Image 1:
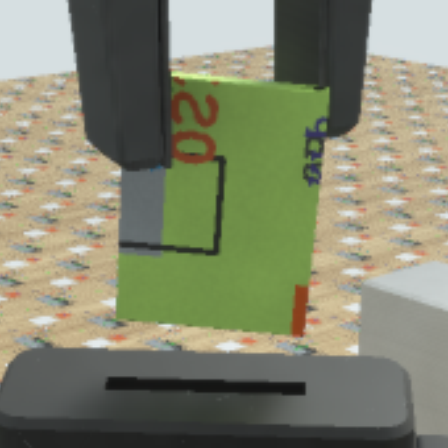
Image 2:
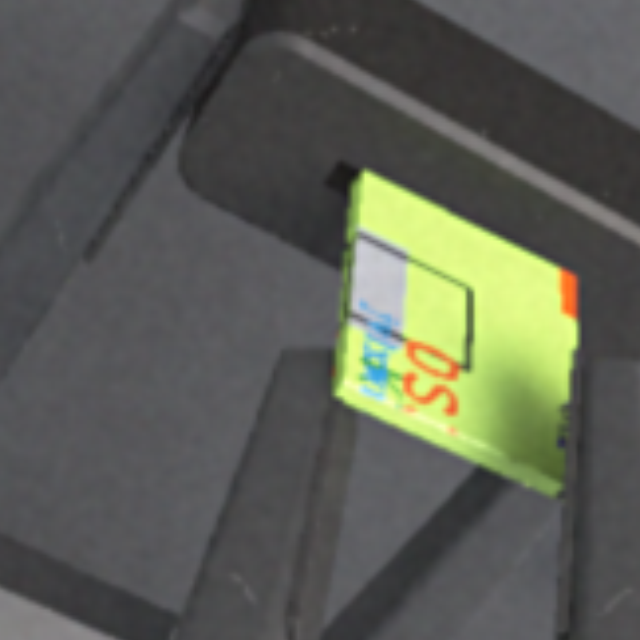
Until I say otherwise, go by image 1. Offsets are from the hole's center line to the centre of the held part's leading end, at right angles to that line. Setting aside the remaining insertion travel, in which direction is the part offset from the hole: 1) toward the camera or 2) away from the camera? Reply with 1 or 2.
2

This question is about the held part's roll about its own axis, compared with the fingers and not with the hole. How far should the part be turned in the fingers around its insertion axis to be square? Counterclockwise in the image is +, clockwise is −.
32°

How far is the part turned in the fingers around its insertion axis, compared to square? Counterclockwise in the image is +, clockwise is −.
-32°

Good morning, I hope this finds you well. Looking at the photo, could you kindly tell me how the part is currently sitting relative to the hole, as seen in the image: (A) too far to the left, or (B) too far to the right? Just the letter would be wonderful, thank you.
B

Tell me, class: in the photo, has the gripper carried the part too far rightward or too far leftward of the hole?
It has carried it too far rightward.

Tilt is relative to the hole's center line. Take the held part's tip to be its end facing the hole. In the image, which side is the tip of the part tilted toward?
Left
